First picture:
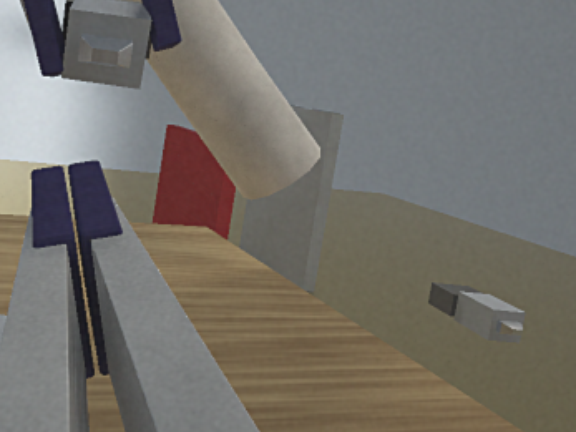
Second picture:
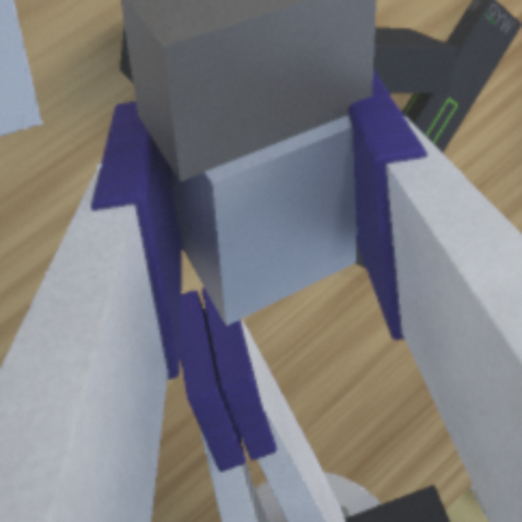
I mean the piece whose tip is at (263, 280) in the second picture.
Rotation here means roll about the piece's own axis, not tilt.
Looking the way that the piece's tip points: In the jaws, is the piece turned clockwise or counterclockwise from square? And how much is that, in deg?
22 degrees counterclockwise
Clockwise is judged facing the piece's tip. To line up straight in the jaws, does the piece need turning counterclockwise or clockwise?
counterclockwise
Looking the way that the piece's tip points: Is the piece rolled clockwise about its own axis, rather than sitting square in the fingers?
no
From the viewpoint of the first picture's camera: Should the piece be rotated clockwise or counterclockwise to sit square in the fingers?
counterclockwise
